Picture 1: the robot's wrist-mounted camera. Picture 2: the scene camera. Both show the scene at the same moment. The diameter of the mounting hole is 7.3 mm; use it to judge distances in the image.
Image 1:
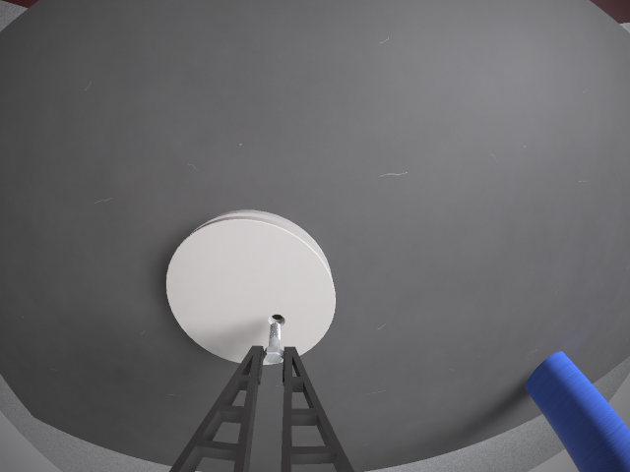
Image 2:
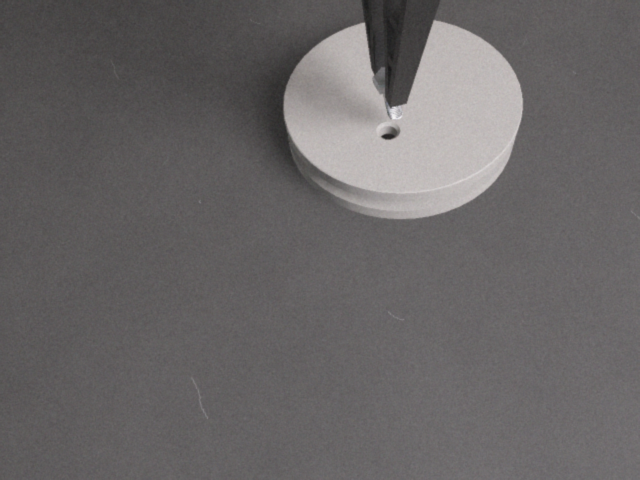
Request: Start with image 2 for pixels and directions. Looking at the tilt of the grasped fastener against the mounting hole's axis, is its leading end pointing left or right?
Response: right

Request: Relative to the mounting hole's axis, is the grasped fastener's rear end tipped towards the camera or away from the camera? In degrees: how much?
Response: 4° towards

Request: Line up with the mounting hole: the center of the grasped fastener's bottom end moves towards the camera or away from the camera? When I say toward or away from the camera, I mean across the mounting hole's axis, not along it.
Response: towards
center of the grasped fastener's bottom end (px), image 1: [275, 326]
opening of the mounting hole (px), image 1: [276, 320]
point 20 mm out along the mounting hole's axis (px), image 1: [274, 343]
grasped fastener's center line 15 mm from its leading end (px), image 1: [274, 347]
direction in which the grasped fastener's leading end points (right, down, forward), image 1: [-0.05, -0.51, 0.86]
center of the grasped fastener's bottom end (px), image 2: [395, 114]
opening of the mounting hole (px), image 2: [388, 130]
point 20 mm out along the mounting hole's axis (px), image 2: [388, 94]
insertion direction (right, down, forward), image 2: [0.09, 0.51, 0.86]
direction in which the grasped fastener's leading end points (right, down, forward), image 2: [0.26, 0.45, 0.86]
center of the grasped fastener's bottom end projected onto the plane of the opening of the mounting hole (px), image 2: [394, 129]
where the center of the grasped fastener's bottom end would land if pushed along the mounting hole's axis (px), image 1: [276, 316]

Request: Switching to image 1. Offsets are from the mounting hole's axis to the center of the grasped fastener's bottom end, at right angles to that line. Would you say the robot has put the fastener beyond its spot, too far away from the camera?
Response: No

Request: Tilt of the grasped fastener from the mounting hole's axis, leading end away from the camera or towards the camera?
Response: towards
